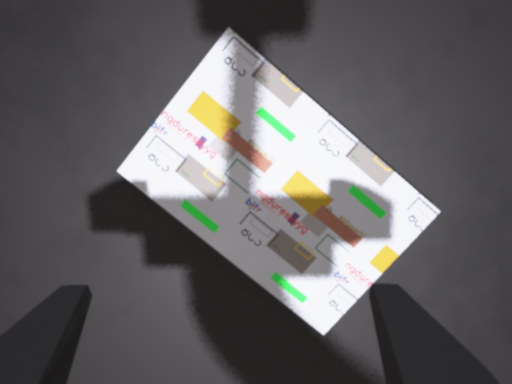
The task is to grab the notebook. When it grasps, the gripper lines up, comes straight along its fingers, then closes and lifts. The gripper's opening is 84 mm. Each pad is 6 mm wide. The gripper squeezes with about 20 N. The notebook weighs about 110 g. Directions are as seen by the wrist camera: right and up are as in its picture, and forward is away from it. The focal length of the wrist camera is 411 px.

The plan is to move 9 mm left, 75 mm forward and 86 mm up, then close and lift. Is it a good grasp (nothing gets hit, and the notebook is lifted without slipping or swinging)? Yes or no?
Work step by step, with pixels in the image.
Open fingertips: [133, 74] and [307, 72]
Their height above the table: 8 mm
Way in: clear.
The fingers overlap it by 6 mm from their tips.
They meet a corner or a slope.
That's too steep for friction to hold.
Answer: No
